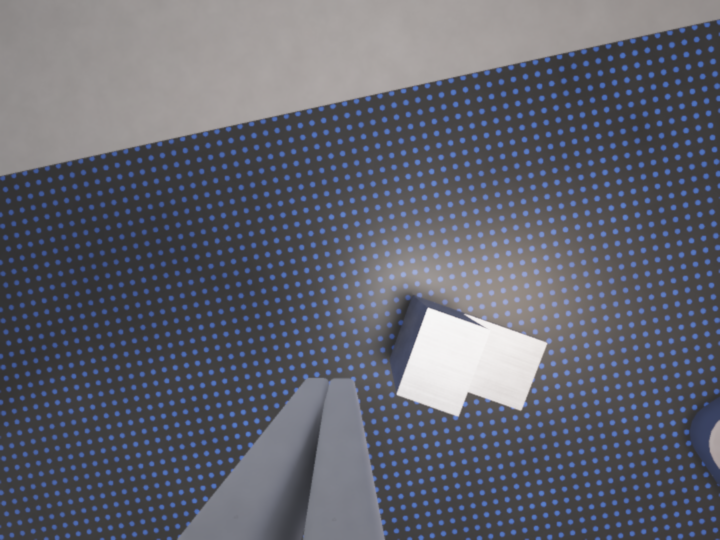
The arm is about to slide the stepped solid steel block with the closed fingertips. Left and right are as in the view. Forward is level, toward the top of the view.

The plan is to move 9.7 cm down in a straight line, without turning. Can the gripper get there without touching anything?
Yes
